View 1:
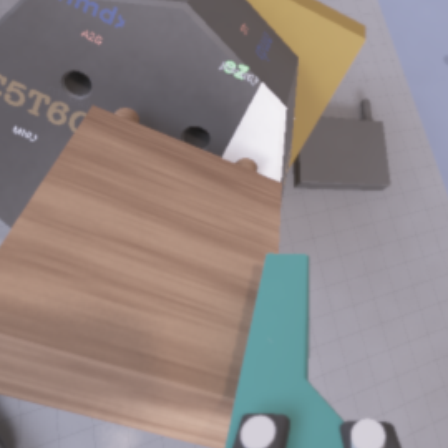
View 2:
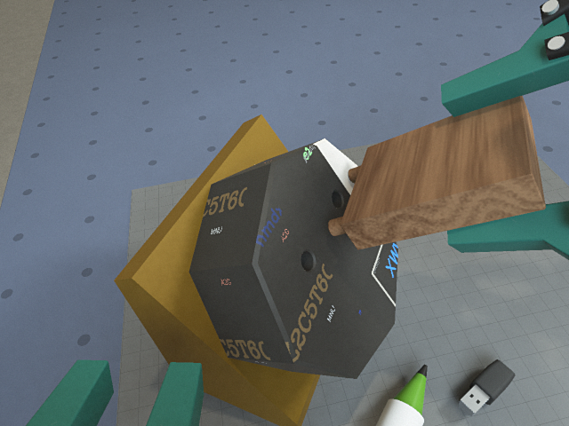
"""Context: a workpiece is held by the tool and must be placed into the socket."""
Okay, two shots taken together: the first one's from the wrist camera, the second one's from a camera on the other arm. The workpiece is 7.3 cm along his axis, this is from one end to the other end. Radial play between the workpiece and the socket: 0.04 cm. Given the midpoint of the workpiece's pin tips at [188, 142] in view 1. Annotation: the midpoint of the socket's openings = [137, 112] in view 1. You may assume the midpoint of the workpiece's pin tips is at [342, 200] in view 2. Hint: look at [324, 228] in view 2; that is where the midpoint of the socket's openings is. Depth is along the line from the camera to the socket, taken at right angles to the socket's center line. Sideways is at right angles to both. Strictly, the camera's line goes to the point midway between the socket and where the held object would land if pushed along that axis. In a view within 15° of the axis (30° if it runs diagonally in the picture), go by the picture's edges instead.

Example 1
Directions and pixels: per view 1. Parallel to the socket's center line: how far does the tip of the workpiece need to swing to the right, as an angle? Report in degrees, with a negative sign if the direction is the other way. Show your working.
Tip at [188, 142]
50 mm back along its center line: [143, 285]
If it were straight, that would be at [116, 276]
The difference has a component of 27.3 px to the right
At about 5.07 px/mm, that's 27.3 / 5.07 = 5.4 mm
Its rear end leans asin(5.4 / 50) = 6° that way, so its tip points to the left
Answer: +6
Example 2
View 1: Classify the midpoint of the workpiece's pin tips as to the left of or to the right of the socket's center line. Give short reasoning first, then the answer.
Tip at [188, 142], socket at [137, 112]
Gap along the axis ≈ 2.7 mm
Pushed straight in, it lands at [191, 137]
Its miss has a component of 58.5 px to the right
Scale that way ≈ 3.62 px/mm
Offset = 58.5 / 3.62 = 16.2 mm
Answer: right
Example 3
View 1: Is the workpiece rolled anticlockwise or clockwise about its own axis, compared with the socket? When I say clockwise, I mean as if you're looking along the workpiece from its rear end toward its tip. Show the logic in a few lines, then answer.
Across its tip, its midline runs from [115, 112] to [256, 170]
Matched to the socket, that would run from [114, 114] to [257, 168]
So it's rolled about 2° clockwise
Answer: clockwise
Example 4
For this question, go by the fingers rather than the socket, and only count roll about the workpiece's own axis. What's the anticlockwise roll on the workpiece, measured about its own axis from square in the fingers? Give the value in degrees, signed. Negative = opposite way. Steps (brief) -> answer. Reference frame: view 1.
Across its tip, its midline runs from [115, 112] to [256, 170]
Square in the fingers, that would run from [111, 144] to [263, 140]
So it's rolled about 29° clockwise
Answer: -29
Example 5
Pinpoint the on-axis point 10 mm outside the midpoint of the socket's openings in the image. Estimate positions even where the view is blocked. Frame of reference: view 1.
[123, 130]
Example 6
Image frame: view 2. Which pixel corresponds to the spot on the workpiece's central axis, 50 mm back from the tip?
[461, 164]
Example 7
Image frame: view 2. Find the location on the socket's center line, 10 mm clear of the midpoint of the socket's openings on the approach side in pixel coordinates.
[344, 224]
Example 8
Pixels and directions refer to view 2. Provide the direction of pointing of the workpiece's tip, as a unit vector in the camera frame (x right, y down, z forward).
[-0.77, 0.24, 0.59]
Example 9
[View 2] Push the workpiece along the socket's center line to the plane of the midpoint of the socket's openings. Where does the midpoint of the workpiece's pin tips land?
[337, 201]
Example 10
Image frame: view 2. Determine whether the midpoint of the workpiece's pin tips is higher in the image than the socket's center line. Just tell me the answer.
yes
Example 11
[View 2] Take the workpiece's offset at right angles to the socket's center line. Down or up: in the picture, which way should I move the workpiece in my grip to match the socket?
down
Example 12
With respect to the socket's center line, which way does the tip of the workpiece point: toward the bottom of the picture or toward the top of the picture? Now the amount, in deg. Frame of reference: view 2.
down, 4°
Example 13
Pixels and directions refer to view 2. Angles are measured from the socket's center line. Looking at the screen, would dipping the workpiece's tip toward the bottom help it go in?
No
